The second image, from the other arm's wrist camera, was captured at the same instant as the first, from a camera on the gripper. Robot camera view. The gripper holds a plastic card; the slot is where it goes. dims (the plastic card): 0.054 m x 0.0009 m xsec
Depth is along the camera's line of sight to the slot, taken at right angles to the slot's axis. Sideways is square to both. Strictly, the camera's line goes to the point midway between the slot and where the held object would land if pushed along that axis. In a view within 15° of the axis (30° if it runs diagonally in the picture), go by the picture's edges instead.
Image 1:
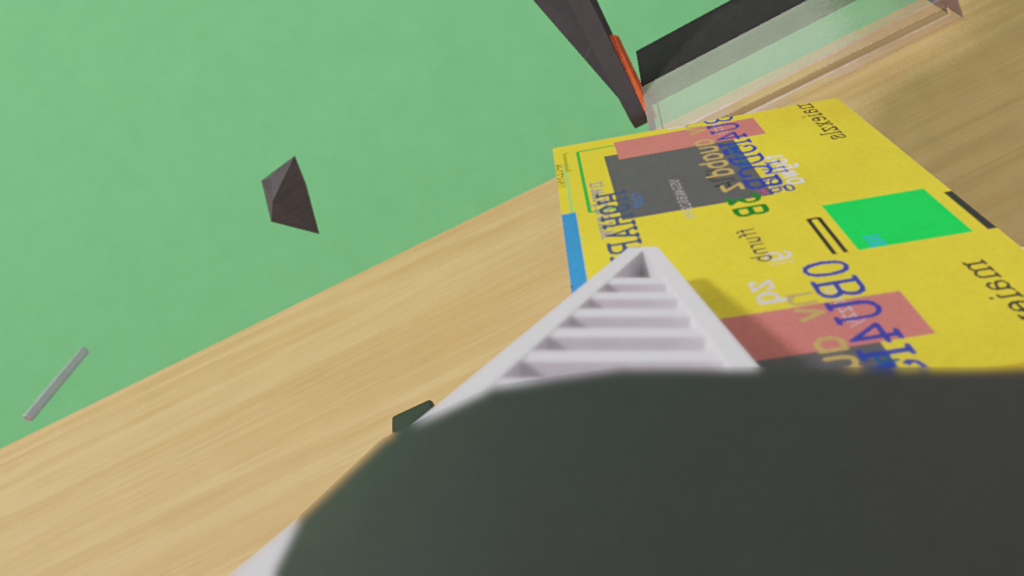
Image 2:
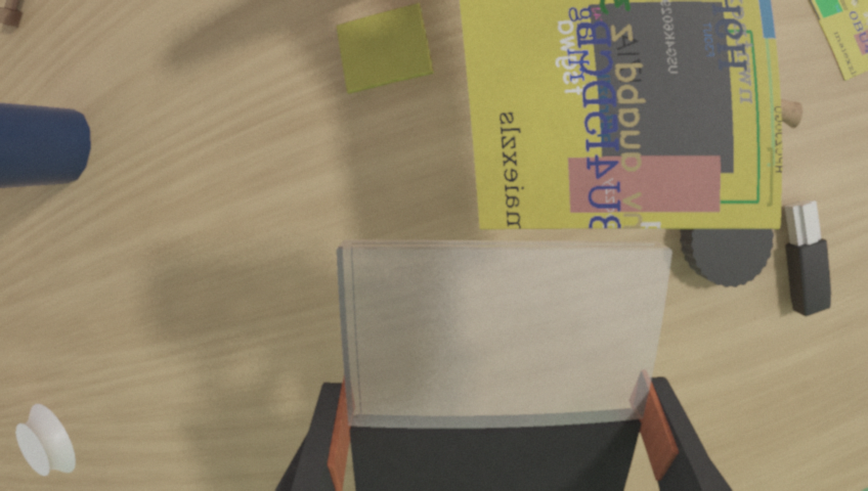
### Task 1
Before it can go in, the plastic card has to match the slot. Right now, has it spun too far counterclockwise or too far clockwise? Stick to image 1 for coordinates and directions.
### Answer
clockwise
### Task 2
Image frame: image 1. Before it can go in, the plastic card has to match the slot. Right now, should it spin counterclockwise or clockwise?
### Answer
counterclockwise
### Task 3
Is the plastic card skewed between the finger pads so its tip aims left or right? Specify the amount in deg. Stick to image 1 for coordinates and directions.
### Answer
0°
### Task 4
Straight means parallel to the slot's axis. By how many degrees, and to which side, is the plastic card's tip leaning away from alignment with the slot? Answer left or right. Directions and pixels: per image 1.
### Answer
5 degrees, left
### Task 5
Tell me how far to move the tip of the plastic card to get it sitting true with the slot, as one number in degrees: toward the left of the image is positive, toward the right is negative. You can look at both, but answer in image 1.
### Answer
-5°
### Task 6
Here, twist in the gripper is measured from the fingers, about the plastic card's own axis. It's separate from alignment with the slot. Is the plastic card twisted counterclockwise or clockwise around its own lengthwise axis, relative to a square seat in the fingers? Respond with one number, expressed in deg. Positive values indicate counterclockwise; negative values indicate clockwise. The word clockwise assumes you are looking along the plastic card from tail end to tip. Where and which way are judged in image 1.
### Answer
+11
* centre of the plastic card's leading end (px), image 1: (692, 125)
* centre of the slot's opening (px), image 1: (799, 84)
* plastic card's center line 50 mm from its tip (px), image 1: (761, 236)
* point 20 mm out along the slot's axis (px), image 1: (825, 120)
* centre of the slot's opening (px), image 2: (510, 243)
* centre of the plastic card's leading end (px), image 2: (632, 228)
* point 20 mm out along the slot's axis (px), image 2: (514, 125)
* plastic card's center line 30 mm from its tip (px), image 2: (623, 49)
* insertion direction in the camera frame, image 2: [0.00, 0.97, 0.25]
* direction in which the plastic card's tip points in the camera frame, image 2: [0.09, 0.97, 0.24]
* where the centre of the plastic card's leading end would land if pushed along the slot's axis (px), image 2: (630, 249)
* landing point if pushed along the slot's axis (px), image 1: (690, 118)
